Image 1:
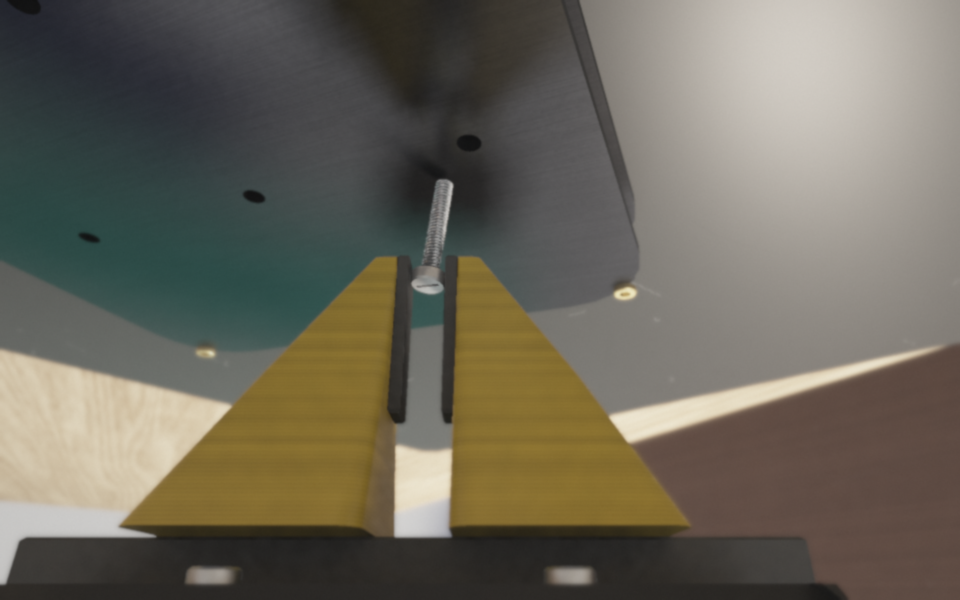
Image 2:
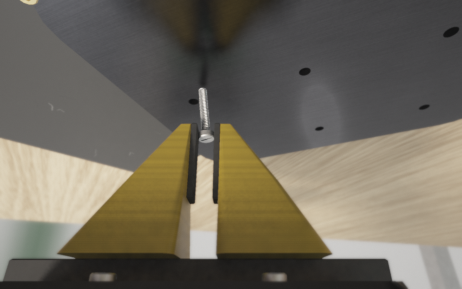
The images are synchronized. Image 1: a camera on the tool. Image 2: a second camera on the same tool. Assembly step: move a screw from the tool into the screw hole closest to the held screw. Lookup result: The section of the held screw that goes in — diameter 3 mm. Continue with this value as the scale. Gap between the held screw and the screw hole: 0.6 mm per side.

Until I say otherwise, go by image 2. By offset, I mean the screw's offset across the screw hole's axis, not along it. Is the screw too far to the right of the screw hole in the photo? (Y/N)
Y

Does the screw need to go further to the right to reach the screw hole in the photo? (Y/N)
N

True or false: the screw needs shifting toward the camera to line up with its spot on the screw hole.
False

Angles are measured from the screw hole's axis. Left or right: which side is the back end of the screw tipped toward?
Right
